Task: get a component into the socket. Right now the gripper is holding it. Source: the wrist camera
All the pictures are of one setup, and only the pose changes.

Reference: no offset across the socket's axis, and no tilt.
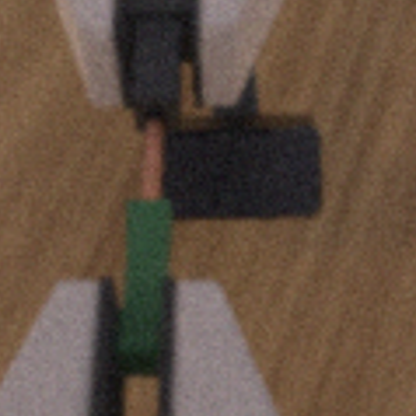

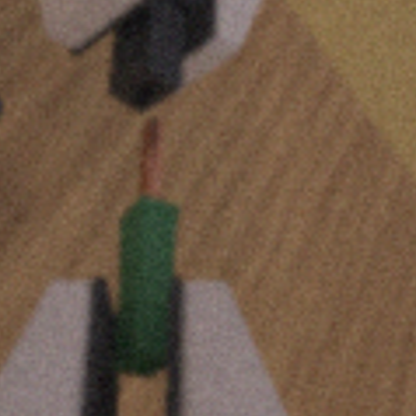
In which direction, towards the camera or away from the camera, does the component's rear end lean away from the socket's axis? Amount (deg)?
away, 2°
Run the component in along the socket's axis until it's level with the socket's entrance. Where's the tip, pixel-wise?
(153, 117)

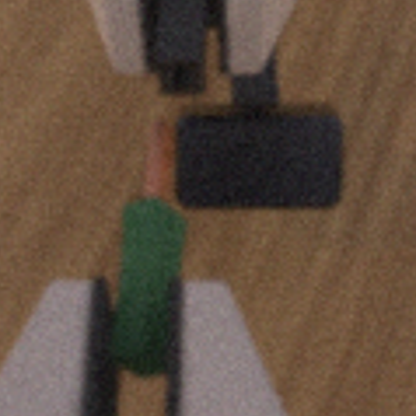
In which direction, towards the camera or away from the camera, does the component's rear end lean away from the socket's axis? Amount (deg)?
away, 2°
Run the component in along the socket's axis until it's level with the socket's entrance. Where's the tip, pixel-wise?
(164, 106)

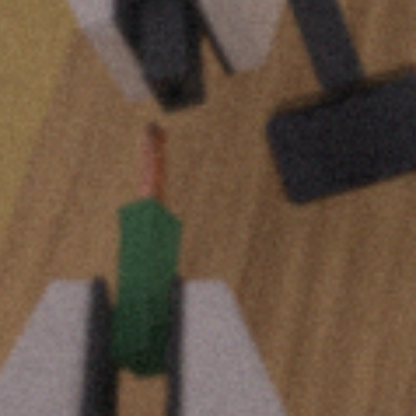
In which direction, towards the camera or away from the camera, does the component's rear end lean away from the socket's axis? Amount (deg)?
away, 1°
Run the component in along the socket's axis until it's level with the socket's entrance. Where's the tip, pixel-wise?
(155, 115)

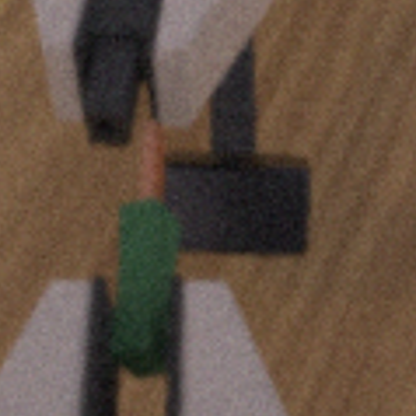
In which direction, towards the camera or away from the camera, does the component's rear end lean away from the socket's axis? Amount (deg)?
away, 2°
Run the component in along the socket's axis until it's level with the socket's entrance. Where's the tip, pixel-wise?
(160, 100)

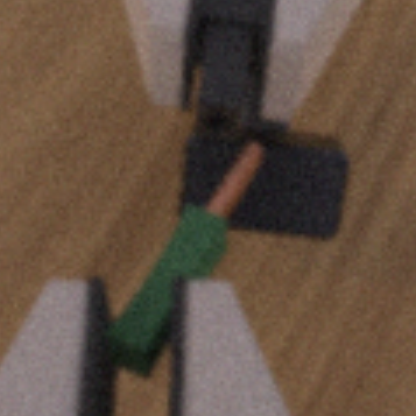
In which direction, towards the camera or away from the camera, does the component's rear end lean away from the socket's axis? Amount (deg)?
towards, 1°
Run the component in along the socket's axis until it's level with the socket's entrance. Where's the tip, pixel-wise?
(256, 128)
